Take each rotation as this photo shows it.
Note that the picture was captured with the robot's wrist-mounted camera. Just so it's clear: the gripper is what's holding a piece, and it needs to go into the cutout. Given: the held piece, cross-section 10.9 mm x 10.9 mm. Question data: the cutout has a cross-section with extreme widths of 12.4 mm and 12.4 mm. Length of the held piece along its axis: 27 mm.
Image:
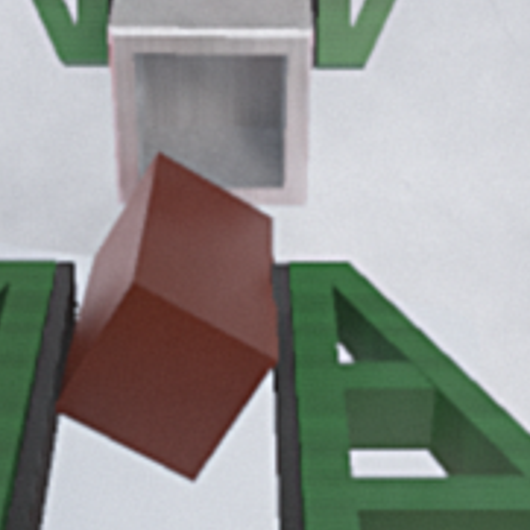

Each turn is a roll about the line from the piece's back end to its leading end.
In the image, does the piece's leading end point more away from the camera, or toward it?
Away
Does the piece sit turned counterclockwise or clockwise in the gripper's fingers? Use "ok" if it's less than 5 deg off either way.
Clockwise
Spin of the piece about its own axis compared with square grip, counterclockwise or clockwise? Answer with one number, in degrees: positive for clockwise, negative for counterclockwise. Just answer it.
31
